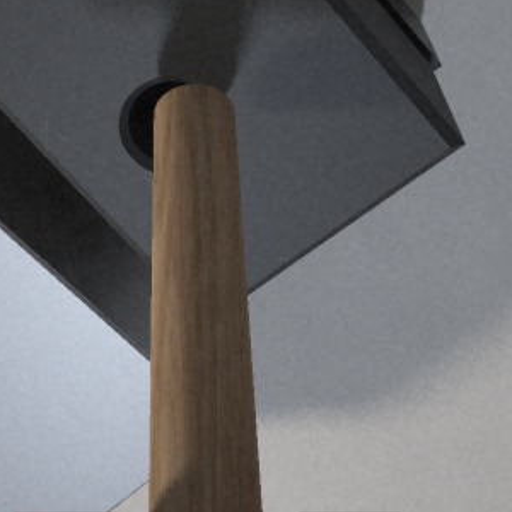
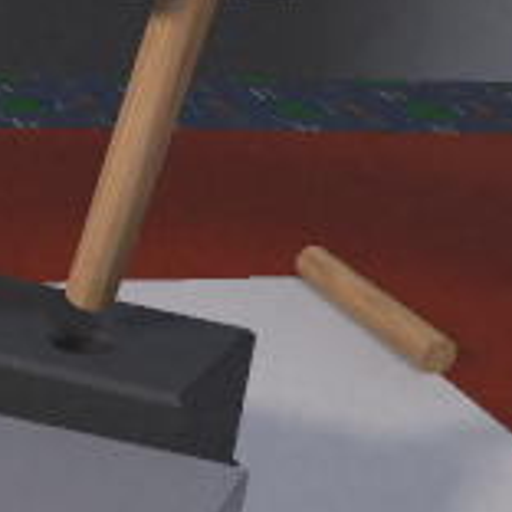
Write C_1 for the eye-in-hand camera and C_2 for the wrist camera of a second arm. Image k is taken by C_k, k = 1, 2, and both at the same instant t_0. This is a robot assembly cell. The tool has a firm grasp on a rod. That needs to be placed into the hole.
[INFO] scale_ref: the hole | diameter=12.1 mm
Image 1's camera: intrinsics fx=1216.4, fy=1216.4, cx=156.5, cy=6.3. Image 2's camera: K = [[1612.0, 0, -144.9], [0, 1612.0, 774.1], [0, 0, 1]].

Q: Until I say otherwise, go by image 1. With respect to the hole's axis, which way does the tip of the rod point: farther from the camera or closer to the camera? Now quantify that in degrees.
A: closer, 16 degrees
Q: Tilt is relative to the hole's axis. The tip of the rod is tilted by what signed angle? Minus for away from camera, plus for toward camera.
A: +16°
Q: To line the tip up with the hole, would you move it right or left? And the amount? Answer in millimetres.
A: left, 2.6 mm
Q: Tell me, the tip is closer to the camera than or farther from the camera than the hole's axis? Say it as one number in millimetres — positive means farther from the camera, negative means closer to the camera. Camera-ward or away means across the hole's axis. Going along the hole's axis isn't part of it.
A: -5.0
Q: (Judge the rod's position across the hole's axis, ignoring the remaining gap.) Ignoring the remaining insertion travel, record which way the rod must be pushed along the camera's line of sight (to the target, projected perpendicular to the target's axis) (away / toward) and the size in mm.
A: Away, 5.0 mm
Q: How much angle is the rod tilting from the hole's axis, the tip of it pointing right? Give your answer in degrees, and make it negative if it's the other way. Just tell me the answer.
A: -3
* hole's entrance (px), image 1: (173, 126)
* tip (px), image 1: (194, 115)
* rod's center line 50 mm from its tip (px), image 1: (204, 469)
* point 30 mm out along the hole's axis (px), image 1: (163, 242)
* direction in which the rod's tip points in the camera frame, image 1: [0.01, -0.58, 0.82]
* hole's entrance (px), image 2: (83, 341)
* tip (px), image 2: (89, 296)
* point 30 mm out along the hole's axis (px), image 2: (102, 186)
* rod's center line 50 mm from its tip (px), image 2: (168, 52)
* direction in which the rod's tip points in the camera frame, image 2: [-0.17, 0.63, 0.76]
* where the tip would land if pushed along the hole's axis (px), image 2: (85, 331)
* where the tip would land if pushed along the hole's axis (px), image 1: (195, 93)
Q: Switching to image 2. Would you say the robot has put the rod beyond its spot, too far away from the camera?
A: Yes
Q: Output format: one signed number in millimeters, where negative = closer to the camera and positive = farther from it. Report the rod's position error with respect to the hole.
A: 5.7
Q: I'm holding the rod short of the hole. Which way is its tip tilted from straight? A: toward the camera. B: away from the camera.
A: B
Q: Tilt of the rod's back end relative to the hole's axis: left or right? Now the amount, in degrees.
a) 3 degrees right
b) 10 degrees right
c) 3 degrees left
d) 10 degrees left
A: b
